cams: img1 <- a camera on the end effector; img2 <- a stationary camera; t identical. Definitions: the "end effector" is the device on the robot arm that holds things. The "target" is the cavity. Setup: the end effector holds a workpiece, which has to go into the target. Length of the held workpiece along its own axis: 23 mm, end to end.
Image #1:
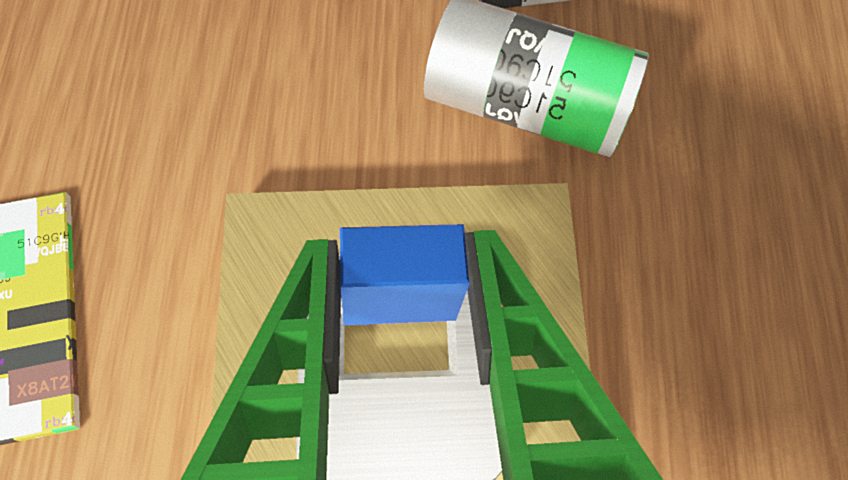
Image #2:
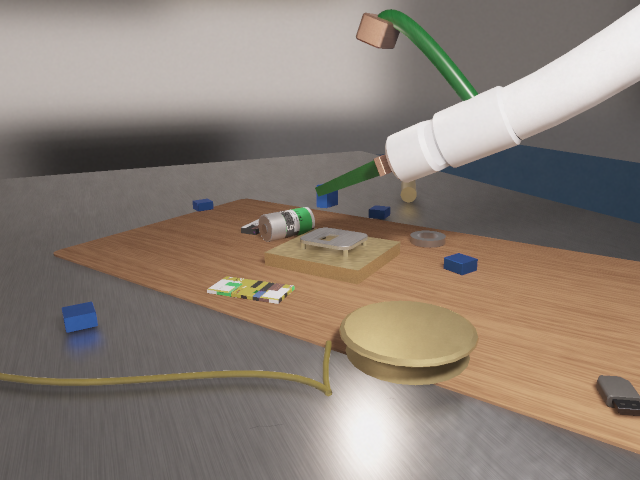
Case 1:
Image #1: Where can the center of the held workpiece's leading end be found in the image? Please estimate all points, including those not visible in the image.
(398, 296)
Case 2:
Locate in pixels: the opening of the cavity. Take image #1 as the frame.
(395, 341)
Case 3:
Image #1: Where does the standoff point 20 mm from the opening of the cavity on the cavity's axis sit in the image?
(393, 319)
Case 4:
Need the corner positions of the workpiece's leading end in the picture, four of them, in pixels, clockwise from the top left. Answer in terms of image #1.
(345, 274), (448, 271), (452, 319), (346, 323)
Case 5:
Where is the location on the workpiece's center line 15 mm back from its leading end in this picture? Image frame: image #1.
(401, 270)
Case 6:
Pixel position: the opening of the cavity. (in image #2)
(328, 236)
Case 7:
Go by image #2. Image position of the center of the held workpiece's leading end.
(327, 206)
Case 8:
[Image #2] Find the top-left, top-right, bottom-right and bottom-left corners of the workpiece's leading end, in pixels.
(317, 207), (328, 204), (337, 205), (326, 208)
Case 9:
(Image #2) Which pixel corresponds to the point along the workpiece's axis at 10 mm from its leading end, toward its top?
(327, 196)
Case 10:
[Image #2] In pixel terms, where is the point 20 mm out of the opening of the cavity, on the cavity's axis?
(328, 217)
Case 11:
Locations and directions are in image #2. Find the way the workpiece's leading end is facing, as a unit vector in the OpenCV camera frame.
[0.02, 0.97, 0.22]
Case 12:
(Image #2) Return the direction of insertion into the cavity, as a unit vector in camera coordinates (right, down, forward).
[0.02, 0.95, 0.30]
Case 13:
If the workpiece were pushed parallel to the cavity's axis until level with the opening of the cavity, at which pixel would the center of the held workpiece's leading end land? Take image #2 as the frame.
(327, 235)
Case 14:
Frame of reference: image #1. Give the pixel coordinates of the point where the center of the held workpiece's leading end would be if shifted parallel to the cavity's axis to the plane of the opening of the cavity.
(401, 334)
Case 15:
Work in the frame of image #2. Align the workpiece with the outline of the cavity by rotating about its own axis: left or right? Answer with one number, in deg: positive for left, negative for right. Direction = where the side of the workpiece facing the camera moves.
1
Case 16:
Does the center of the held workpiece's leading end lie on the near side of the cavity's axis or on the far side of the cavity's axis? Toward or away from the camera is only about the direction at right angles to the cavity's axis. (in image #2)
Far side
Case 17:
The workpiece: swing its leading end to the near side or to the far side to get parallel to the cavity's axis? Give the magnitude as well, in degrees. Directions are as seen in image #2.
5 degrees to the far side
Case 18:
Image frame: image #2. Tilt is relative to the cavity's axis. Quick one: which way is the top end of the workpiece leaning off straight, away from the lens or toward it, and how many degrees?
Away from the lens, 5°
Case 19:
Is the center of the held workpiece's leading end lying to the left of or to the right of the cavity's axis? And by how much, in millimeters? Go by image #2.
0.6 mm left
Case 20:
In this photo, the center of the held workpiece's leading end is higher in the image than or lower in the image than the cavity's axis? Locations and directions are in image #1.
Higher
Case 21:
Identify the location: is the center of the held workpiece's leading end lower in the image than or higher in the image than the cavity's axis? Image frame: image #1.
Higher
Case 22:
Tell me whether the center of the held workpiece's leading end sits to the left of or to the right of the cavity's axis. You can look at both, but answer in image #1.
Right
